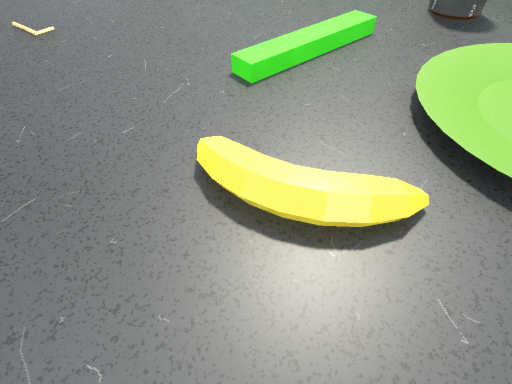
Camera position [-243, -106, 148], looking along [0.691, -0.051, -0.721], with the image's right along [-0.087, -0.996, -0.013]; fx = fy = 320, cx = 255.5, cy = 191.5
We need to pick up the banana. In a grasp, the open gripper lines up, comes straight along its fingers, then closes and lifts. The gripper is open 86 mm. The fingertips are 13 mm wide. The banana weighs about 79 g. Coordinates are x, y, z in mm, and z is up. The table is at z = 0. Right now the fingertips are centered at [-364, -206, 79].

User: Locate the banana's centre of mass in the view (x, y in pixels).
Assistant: [292, 184]

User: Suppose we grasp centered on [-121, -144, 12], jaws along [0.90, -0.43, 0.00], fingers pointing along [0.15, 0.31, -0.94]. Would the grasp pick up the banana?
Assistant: Yes
